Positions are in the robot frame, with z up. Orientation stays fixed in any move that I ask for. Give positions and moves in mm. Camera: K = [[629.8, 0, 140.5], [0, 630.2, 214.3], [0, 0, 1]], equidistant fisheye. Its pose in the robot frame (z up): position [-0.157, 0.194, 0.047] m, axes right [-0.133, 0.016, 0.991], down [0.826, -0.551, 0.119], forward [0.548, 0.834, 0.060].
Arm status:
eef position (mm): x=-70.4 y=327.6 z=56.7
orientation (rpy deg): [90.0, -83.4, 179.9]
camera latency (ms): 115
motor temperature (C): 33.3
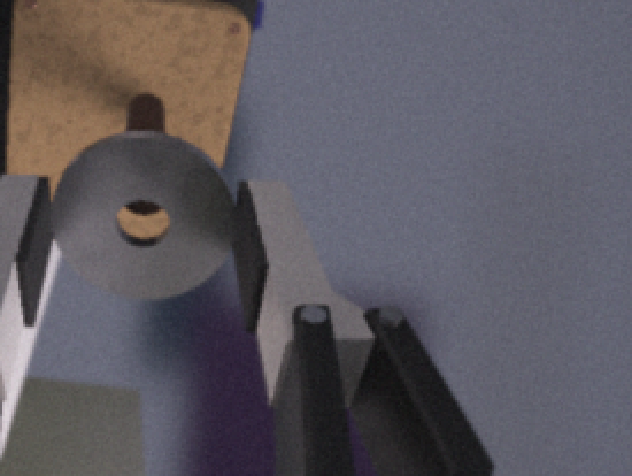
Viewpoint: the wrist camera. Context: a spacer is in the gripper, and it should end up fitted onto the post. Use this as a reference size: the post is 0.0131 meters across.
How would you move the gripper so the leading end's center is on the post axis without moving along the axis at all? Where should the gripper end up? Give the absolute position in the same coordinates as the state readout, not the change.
x=-70.5 y=327.6 z=56.7
